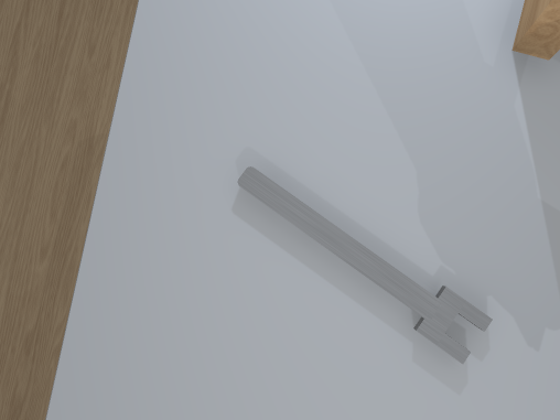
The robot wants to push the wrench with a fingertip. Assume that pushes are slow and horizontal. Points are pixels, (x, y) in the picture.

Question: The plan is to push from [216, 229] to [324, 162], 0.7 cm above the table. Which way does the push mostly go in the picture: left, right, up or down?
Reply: right

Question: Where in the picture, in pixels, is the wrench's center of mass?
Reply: [368, 263]

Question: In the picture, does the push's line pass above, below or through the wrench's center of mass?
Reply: Above it

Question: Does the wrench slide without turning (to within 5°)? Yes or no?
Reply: No
